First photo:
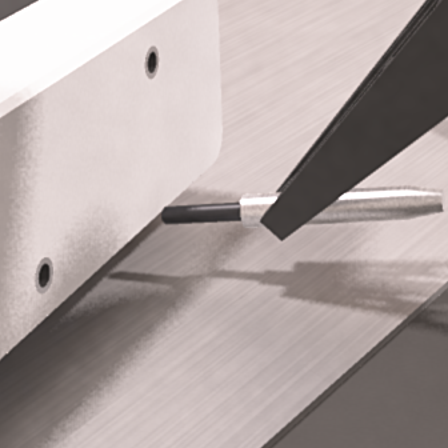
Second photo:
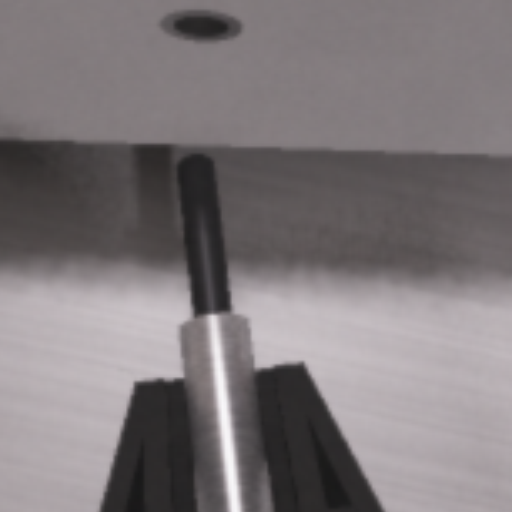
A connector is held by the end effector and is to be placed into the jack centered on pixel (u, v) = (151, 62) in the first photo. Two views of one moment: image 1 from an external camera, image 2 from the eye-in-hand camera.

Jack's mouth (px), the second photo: (201, 25)
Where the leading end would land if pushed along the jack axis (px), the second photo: (195, 144)
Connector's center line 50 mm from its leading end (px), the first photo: (396, 203)
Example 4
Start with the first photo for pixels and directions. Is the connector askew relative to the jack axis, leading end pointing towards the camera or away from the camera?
Towards
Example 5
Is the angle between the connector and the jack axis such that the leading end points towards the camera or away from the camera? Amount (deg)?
Towards, 5°
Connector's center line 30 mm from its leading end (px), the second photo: (227, 442)
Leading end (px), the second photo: (194, 159)
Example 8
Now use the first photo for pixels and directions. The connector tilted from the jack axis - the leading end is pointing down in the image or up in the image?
Down
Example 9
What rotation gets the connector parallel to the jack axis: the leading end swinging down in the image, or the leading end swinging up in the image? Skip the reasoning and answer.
Up
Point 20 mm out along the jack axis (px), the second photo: (190, 266)
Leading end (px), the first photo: (163, 215)
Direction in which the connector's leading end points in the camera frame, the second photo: [-0.12, -0.94, 0.32]
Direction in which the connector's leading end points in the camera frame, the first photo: [-0.96, 0.05, 0.29]
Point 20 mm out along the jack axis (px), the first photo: (242, 70)
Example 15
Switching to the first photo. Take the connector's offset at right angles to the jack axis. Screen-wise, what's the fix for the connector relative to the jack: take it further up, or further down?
Take it further up on the screen.
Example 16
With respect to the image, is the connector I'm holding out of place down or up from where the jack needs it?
down
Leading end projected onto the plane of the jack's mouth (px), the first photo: (156, 214)
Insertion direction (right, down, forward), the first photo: [-0.92, -0.12, 0.38]
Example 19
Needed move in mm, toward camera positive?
11.0 mm
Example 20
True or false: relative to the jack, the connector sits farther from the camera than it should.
True
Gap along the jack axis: 1.6 mm
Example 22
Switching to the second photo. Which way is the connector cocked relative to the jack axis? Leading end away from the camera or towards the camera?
Away
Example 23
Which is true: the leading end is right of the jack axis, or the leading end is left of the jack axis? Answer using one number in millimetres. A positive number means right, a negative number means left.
-0.1
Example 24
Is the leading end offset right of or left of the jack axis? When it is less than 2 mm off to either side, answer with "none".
none
